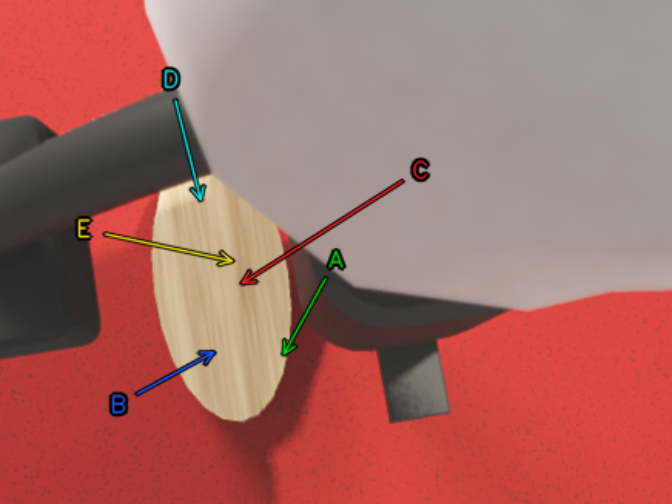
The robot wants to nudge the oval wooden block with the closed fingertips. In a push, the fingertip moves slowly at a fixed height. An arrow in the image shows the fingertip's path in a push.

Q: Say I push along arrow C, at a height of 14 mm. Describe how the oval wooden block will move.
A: It slides along with almost no turn.
